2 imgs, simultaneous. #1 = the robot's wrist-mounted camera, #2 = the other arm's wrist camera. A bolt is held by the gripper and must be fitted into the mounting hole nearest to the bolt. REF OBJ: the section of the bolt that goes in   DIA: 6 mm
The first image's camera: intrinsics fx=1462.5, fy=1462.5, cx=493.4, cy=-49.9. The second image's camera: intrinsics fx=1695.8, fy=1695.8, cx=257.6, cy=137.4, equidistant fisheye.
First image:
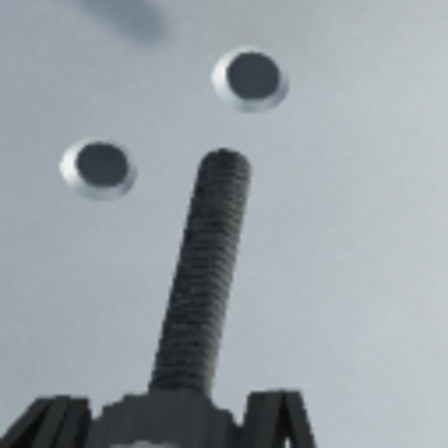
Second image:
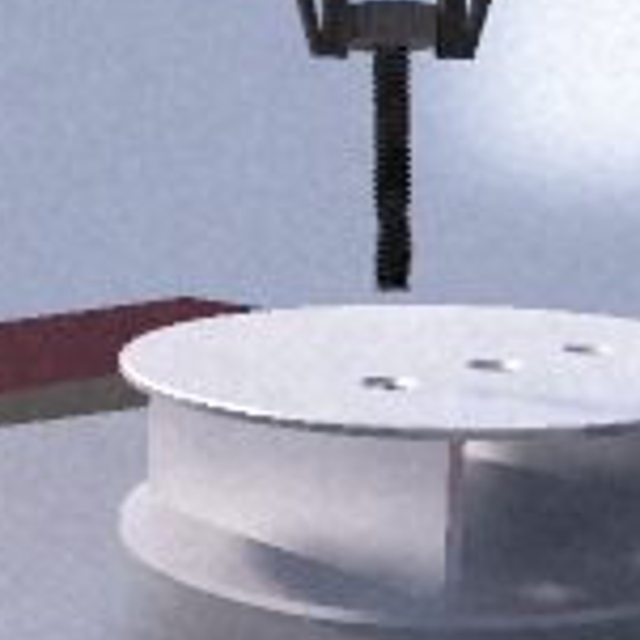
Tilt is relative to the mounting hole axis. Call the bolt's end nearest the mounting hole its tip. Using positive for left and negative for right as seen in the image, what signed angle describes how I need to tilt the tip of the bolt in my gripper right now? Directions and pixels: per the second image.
2°
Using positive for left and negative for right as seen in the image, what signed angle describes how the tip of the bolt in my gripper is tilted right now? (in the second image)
-2°
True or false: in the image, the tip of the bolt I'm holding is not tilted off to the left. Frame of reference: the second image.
True
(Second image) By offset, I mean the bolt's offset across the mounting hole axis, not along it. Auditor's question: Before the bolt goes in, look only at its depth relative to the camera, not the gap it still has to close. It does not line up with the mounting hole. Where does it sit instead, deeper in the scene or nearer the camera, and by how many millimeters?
Deeper in the scene, 4.4 mm
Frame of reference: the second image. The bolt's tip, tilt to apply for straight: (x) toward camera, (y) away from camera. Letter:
y
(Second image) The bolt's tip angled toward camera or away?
toward
